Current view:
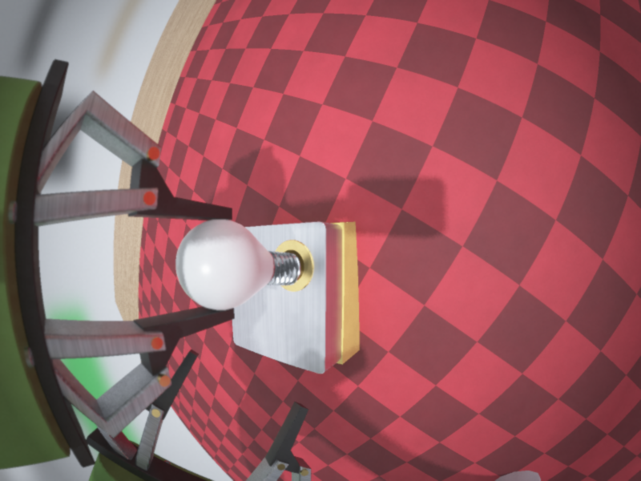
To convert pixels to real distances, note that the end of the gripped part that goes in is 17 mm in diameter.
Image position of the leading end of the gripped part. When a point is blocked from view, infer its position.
x=290, y=269

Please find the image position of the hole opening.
x=290, y=265

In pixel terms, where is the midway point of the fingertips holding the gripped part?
x=223, y=263

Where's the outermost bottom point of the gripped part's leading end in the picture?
x=290, y=284

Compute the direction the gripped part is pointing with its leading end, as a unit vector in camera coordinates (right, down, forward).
[0.71, 0.13, 0.69]

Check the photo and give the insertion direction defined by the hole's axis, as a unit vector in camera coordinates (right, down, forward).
[0.55, 0.03, 0.83]

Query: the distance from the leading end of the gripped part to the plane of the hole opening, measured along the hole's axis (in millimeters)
11.1

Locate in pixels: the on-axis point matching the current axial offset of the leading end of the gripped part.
x=278, y=267

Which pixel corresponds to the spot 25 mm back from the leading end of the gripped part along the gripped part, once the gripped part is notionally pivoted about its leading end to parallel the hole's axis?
x=255, y=273

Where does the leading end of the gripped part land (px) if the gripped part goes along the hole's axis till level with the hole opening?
x=303, y=267

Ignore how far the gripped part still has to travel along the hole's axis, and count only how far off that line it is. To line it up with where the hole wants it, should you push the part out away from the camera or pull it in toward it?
Push out

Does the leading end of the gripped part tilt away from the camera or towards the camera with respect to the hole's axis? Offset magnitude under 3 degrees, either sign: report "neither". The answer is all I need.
towards

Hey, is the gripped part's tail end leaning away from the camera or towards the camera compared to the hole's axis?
away

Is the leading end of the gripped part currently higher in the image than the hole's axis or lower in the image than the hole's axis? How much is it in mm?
1.9 mm lower

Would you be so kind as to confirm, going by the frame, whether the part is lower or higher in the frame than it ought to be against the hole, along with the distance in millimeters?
Lower, 1.9 mm
